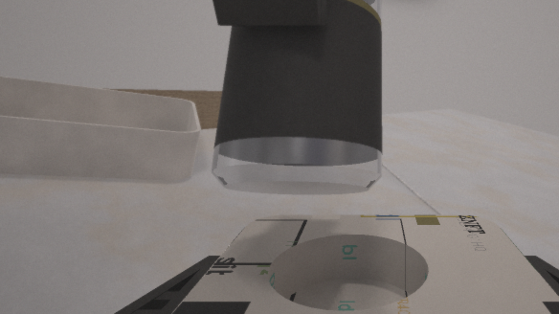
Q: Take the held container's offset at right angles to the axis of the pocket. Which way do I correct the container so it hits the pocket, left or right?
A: right
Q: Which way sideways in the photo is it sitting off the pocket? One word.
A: left
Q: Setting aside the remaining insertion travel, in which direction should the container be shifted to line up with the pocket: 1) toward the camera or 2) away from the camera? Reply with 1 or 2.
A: 2
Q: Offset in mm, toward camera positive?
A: 6.2 mm
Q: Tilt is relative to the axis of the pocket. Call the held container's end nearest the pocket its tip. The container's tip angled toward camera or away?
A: toward
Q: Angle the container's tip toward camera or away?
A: away
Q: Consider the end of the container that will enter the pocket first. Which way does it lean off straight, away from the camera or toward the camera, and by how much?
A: Toward the camera, 21°
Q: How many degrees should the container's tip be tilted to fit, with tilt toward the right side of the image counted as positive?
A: 3°
